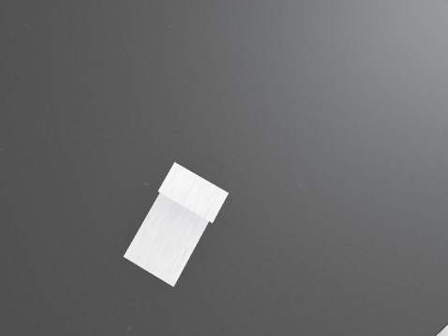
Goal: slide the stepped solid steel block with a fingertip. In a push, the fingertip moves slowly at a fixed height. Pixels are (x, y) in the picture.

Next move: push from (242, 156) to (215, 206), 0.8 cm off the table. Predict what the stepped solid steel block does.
It slides, and turns clockwise by about 25° (seen from above).
